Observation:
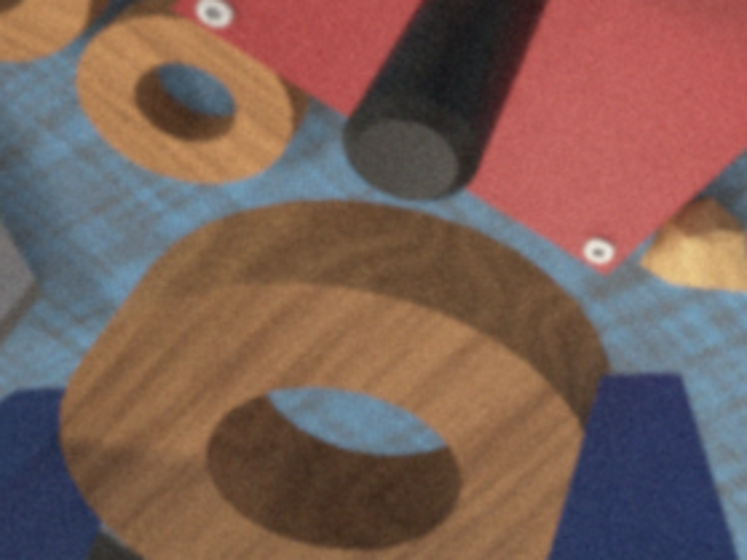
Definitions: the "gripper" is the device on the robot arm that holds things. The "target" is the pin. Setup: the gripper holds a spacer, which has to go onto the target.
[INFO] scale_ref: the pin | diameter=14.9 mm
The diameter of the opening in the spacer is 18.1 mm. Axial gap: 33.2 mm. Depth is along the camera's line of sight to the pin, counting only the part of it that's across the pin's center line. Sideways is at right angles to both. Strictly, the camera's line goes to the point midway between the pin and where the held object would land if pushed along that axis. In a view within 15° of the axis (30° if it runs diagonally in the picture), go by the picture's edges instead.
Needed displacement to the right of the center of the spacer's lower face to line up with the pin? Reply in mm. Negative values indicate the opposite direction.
-5.9

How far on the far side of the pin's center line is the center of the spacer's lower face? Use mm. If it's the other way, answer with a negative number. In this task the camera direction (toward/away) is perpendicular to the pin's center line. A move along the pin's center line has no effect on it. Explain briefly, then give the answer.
Leading end at (376, 379), pin at (405, 161)
Gap along the axis ≈ 33.2 mm
Pushed straight on, it lands at (485, 125)
Its miss has a component of 62.1 px nearer to the camera
Scale that way ≈ 7.3 px/mm
Offset = 62.1 / 7.3 = 8.5 mm
Answer: -8.5

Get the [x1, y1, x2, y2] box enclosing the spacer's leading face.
[126, 196, 613, 528]

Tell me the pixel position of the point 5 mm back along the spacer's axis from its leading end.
(353, 432)

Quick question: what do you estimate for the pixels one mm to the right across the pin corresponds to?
9.6
